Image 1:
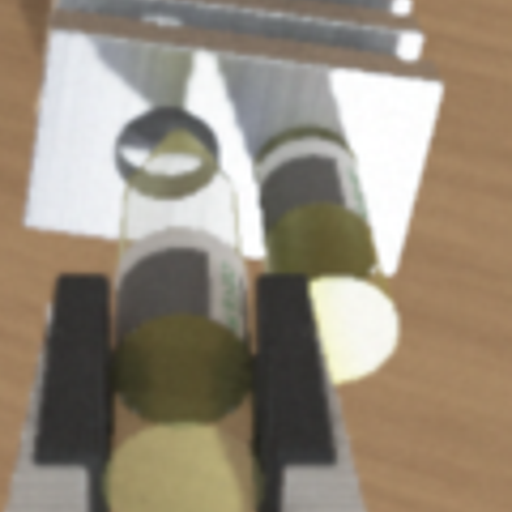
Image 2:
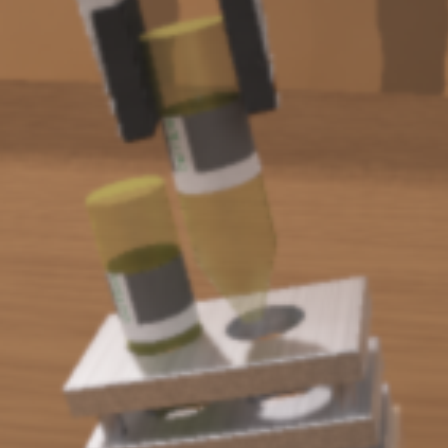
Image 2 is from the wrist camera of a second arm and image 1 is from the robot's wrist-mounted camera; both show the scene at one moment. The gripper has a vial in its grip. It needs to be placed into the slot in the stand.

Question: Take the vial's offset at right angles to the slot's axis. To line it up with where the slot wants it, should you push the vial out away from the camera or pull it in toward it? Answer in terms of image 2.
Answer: Push out
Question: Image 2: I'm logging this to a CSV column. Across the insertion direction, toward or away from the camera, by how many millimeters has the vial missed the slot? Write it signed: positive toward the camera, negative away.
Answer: 4.6
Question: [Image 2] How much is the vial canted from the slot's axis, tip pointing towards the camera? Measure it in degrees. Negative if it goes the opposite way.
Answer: 0
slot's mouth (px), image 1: (167, 154)
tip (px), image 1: (179, 140)
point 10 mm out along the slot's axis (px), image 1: (167, 196)
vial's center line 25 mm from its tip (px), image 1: (180, 255)
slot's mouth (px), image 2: (264, 322)
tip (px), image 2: (253, 318)
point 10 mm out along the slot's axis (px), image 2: (254, 277)
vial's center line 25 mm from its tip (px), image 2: (224, 200)
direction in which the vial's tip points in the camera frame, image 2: [0.21, 0.93, 0.30]
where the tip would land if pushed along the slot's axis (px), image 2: (256, 333)
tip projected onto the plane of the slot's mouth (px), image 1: (179, 127)
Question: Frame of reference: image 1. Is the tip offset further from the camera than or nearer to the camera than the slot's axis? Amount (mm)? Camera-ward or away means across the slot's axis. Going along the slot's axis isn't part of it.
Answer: 4.8 mm nearer
